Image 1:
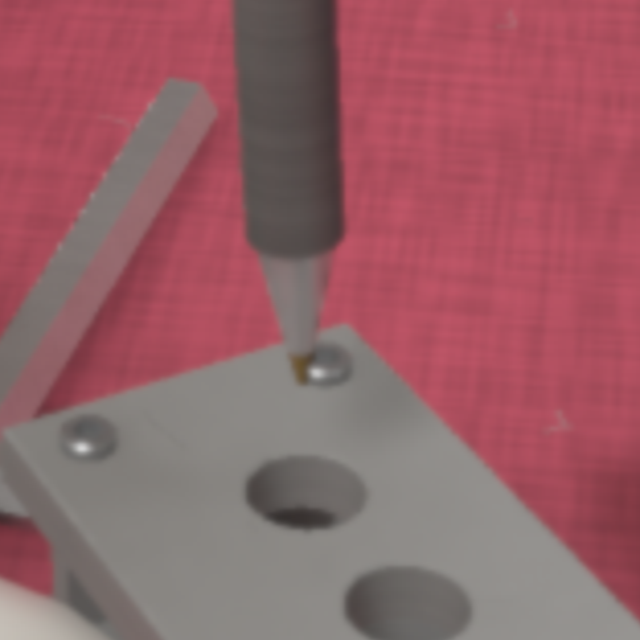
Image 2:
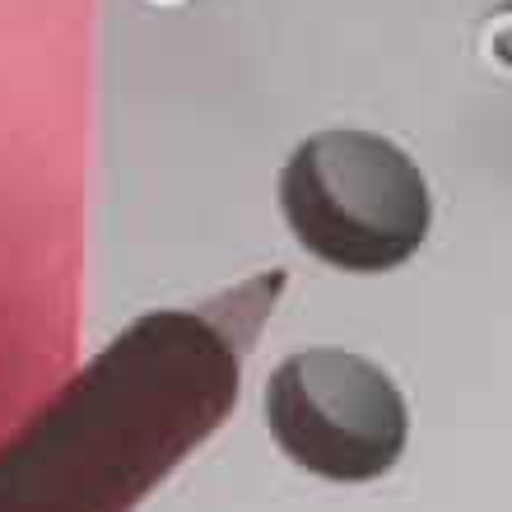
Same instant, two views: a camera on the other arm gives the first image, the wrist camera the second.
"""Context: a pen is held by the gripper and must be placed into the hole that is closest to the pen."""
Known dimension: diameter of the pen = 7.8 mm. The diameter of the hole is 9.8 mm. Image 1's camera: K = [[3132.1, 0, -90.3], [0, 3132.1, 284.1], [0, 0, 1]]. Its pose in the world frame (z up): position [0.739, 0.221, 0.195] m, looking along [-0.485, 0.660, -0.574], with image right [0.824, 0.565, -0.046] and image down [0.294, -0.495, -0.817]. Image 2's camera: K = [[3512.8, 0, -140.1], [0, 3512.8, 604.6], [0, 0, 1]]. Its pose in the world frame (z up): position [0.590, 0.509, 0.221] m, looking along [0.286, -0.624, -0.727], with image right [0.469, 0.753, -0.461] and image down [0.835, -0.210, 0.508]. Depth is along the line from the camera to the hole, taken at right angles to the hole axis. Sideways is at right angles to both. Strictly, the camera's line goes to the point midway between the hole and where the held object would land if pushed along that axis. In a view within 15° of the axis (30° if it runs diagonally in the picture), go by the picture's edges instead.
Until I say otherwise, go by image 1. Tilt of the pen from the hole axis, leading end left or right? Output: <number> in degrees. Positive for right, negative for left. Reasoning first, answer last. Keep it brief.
Leading end at (302, 383)
30 mm back along its center line: (286, 57)
If it were straight, that would be at (312, 59)
The difference has a component of 25.7 px left
At about 13.59 px/mm, that's 25.7 / 13.59 = 1.9 mm
Its tail end leans asin(1.9 / 30) = 4° that way, so its leading end points right
=> +4
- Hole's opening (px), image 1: (306, 489)
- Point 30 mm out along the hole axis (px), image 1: (316, 181)
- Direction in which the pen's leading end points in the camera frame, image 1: [0.11, 0.83, 0.55]
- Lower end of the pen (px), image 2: (282, 273)
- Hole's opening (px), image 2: (354, 202)
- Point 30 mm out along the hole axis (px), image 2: (165, 427)
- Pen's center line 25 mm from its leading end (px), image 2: (95, 449)
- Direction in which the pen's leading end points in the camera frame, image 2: [0.50, -0.46, 0.73]
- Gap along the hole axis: 10.9 mm
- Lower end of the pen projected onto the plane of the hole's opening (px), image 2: (346, 197)
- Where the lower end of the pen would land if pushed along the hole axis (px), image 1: (298, 490)
